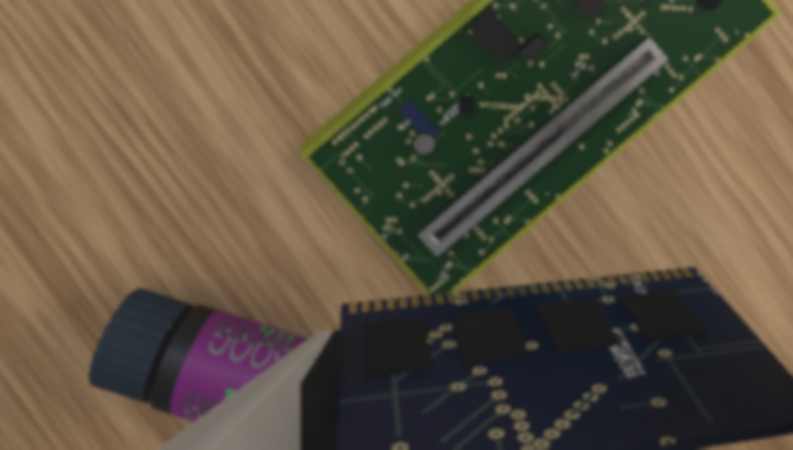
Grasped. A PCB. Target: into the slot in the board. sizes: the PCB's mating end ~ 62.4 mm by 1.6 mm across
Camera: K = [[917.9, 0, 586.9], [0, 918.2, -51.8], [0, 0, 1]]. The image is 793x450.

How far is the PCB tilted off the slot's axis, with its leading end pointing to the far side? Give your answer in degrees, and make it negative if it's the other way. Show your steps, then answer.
Leading end at [526, 288]
30 mm back along its center line: [566, 378]
If it were straight, that would be at [527, 378]
The difference has a component of 5.1 px to the far side
At about 6.84 px/mm, that's 5.1 / 6.84 = 0.7 mm
Its rear end leans asin(0.7 / 30) = 1° that way, so its leading end points to the near side
=> -1
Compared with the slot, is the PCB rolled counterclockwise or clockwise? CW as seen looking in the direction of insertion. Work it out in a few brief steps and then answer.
Across its leading end, its midline runs from [347, 307] to [689, 270]
Matched to the slot, that would run from [392, 414] to [653, 168]
So it's rolled about 40° clockwise
=> Clockwise
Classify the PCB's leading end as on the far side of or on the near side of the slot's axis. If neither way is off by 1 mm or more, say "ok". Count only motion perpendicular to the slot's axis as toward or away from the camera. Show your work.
Leading end at [526, 288], slot at [543, 146]
Gap along the axis ≈ 44.6 mm
Pushed straight in, it lands at [525, 202]
Its miss has a component of 54.6 px to the far side
Scale that way ≈ 4.43 px/mm
Offset = 54.6 / 4.43 = 12.3 mm
=> Far side
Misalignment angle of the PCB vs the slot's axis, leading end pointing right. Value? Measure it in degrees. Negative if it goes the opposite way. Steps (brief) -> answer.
Leading end at [526, 288]
30 mm back along its center line: [566, 378]
If it were straight, that would be at [527, 378]
The difference has a component of 38.6 px right
At about 7.06 px/mm, that's 38.6 / 7.06 = 5.5 mm
Its rear end leans asin(5.5 / 30) = 11° that way, so its leading end points left
=> -11
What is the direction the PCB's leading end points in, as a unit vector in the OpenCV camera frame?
[-0.25, -0.07, 0.97]
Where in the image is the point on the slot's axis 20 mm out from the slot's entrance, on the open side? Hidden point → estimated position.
[545, 174]
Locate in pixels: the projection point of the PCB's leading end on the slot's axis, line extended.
[549, 217]
